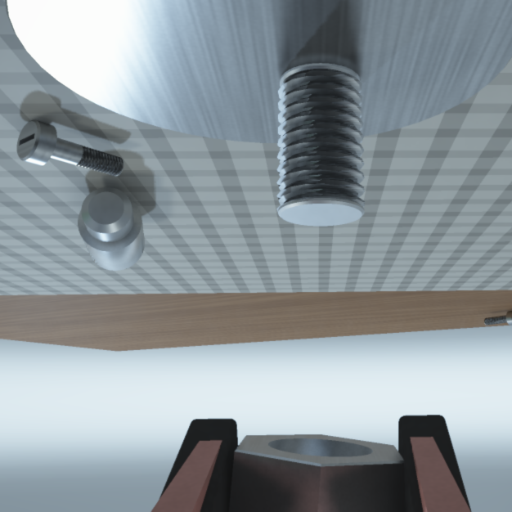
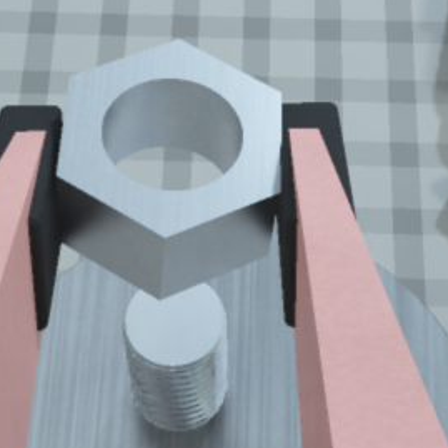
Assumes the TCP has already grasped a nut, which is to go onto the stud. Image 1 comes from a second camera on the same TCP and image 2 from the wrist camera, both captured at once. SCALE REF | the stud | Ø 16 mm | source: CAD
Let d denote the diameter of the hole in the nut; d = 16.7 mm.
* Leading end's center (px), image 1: (320, 447)
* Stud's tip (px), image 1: (321, 215)
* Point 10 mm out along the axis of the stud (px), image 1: (321, 270)
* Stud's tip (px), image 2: (174, 320)
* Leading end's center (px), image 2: (166, 200)
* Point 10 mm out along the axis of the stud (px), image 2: (171, 290)
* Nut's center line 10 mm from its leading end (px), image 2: (171, 151)
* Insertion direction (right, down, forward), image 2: [-0.01, 0.53, 0.85]
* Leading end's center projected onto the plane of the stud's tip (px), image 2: (176, 327)
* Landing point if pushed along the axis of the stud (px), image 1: (319, 213)
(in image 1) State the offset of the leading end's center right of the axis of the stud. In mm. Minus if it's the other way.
-0.4
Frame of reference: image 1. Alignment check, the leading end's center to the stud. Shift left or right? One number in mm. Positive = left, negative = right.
-0.4
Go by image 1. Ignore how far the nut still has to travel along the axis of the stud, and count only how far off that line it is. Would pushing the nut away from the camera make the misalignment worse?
No
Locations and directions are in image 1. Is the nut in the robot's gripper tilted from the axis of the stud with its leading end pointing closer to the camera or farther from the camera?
Closer
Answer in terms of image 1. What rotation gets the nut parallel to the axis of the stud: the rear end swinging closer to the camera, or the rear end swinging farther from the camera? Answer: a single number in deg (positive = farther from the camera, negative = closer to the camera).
-6.4
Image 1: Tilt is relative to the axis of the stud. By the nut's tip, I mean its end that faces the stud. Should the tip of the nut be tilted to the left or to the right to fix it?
The tip should be tilted to the left.
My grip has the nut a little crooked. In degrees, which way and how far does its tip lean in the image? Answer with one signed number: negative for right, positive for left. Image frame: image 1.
-4.7°
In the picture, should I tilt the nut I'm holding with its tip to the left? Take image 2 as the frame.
No
